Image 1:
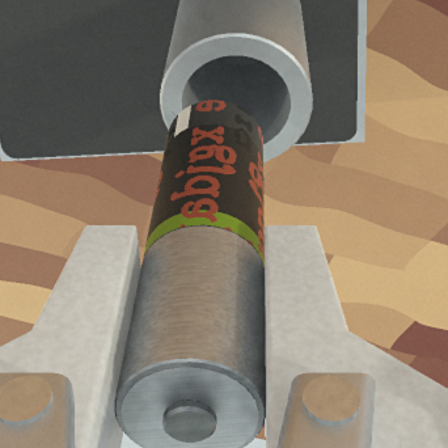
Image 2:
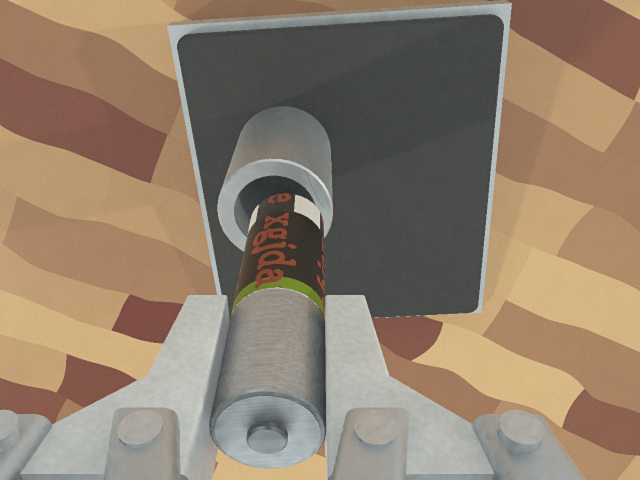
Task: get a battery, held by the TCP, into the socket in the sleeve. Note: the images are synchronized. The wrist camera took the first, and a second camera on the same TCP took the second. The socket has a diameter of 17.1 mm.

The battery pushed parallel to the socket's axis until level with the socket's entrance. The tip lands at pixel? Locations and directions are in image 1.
(217, 113)

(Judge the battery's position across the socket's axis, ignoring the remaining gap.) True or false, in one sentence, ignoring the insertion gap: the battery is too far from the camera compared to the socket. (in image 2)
False, it is not too far from the camera.

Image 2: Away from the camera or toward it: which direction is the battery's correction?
Away from the camera.

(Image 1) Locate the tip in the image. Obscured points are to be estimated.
(215, 141)

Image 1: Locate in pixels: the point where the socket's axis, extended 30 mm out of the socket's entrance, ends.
(230, 224)

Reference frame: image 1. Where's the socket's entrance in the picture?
(236, 104)

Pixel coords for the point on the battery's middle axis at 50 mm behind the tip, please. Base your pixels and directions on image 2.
(267, 433)

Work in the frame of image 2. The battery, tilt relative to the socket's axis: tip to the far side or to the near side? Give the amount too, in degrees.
Near side, 1 deg

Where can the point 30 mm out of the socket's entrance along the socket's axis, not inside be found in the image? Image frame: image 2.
(262, 299)

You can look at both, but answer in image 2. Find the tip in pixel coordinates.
(287, 225)

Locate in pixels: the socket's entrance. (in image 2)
(275, 213)

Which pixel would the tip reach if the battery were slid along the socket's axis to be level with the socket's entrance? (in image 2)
(289, 206)

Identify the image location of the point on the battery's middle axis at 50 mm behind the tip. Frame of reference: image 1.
(190, 415)

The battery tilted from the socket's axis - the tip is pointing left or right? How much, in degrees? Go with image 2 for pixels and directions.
0 deg

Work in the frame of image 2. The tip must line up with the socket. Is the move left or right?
Left

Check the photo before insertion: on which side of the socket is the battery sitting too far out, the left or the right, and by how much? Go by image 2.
The right, 2.7 mm

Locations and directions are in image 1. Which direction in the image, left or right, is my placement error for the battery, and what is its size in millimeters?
Left, 2.8 mm
